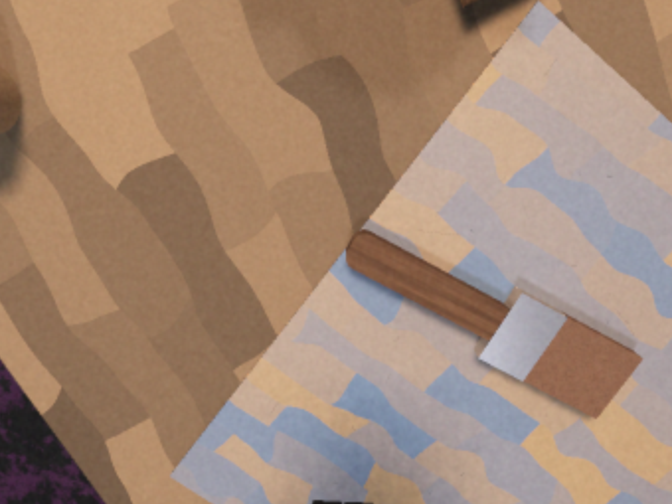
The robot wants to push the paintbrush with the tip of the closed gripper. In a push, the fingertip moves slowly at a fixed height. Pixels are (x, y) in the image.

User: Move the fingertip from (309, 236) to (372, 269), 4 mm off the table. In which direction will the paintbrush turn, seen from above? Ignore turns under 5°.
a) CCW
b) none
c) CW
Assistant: b
